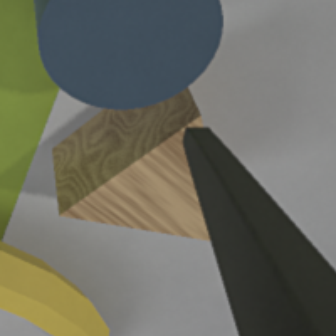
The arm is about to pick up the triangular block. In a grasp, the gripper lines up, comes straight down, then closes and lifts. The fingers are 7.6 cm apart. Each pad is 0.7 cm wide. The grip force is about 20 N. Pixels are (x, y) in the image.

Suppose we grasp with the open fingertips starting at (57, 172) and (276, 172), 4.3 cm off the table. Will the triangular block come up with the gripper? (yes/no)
no
